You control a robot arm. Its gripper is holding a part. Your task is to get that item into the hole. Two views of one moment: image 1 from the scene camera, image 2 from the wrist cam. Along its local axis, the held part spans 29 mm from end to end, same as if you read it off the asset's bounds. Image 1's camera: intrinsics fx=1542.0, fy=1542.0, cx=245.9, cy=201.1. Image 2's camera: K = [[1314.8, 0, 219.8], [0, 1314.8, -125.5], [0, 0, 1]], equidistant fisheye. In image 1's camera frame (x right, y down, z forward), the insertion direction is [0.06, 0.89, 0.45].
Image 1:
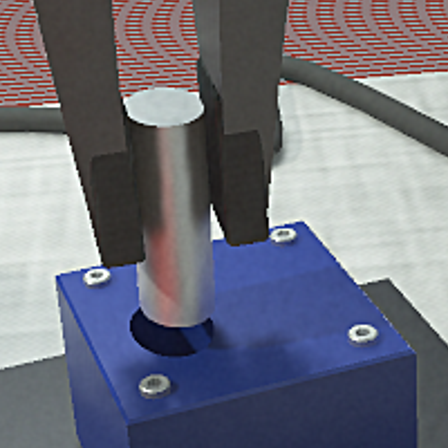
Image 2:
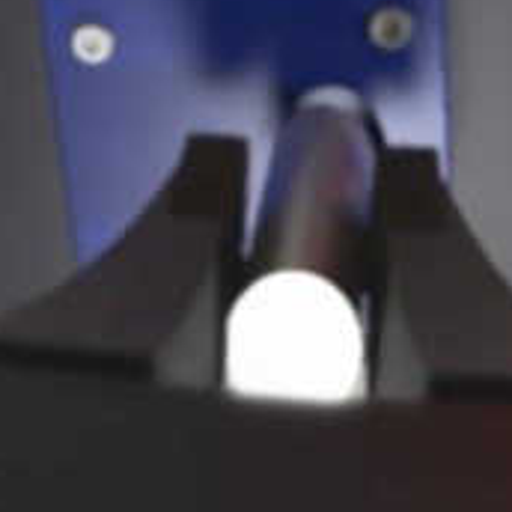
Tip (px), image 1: [177, 301]
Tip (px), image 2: [321, 171]
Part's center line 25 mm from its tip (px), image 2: [297, 319]
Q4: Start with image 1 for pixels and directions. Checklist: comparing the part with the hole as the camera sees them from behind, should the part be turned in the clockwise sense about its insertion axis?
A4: No
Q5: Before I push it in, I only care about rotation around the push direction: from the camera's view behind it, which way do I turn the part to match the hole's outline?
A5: Counterclockwise
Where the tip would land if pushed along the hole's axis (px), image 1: [180, 329]
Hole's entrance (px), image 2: [333, 160]
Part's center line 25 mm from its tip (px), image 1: [166, 136]
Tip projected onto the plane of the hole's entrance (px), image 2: [323, 151]
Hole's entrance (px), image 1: [171, 327]
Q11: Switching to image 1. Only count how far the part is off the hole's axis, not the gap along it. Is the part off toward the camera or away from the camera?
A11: toward the camera
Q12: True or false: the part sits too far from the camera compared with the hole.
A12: False
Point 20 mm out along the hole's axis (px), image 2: [325, 260]
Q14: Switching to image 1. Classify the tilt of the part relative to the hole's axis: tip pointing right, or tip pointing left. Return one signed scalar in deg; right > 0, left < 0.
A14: -1
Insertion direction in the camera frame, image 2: [0.11, -0.25, 0.96]
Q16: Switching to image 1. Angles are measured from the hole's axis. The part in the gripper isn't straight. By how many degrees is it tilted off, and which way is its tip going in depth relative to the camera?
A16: 3°, tip toward the camera
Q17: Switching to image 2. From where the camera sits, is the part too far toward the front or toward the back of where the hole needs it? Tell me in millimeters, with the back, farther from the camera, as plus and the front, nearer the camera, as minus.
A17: -0.9 mm
